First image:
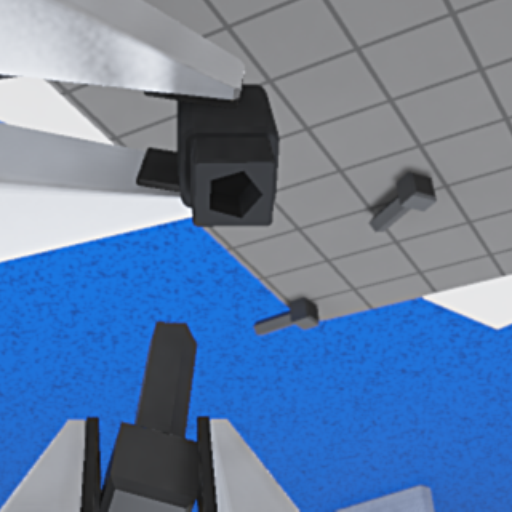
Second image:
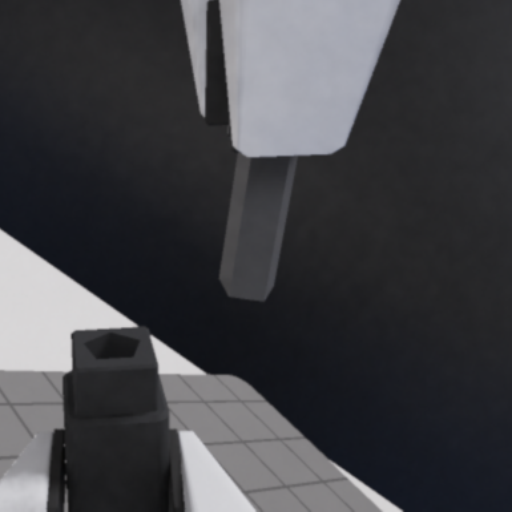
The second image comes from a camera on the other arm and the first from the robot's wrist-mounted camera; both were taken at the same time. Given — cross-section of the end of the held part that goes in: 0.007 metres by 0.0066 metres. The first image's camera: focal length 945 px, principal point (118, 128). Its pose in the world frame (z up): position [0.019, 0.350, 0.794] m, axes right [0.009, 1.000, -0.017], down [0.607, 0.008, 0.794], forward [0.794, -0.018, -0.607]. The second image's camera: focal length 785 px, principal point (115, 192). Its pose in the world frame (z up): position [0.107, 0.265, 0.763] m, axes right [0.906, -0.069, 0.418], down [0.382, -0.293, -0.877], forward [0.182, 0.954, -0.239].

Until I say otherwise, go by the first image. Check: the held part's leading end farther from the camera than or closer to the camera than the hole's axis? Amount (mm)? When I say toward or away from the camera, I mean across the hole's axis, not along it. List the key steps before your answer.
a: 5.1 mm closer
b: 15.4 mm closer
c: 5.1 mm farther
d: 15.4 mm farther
The first image: tip at (172, 337), hole at (233, 194)
The second image: tip at (246, 286), hole at (112, 346)
Let g be the gap along the axis, d the offset away from the first image's camera, and s the offset to the right in the first image
s ≈ -10.9 mm
In the first image it looks 18.8 mm out along the axis: 0.52 g + 0.85 d + 0.06 s = 18.8
In the second image it looks 7.1 mm out along the axis: 0.88 g + 0.09 d + 0.46 s = 7.1
Solving: g = 12.2 mm, d = 15.4 mm
Answer: d

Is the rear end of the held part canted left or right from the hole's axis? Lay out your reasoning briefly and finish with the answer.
Tip at (172, 337)
20 mm back along its center line: (154, 449)
If it were straight, that would be at (178, 442)
The difference has a component of 24.5 px left
At about 7.97 px/mm, that's 24.5 / 7.97 = 3.1 mm
Its rear end leans asin(3.1 / 20) = 9° that way, so its tip points right
Answer: Left

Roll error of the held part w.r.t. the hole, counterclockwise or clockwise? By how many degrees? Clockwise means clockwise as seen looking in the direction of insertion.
Clockwise, 13°

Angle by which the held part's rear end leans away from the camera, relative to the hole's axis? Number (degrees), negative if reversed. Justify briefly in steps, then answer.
Tip at (172, 337)
20 mm back along its center line: (154, 449)
If it were straight, that would be at (178, 442)
The difference has a component of 7.1 px farther from the camera
At about 5.93 px/mm, that's 7.1 / 5.93 = 1.2 mm
Its rear end leans asin(1.2 / 20) = 3° that way, so its tip points closer to the camera
Answer: 3

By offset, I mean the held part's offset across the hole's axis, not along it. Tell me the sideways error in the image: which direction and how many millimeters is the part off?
Left, 10.9 mm

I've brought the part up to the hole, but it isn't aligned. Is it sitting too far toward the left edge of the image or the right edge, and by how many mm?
The left edge, 10.9 mm
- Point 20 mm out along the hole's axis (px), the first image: (247, 275)
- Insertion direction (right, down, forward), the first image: [0.02, -0.45, 0.89]
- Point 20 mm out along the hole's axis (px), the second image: (110, 211)
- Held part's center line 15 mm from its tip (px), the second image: (264, 178)
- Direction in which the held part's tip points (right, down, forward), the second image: [-0.07, 0.90, 0.42]
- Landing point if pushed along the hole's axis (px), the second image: (243, 372)
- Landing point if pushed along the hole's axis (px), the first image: (170, 286)

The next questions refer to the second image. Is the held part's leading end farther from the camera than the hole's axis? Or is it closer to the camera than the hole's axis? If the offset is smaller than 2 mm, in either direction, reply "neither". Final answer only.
Closer

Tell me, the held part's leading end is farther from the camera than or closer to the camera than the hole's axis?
Closer

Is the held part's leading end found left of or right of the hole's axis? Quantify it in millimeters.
Right, 17.7 mm

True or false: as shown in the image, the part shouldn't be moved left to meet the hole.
False
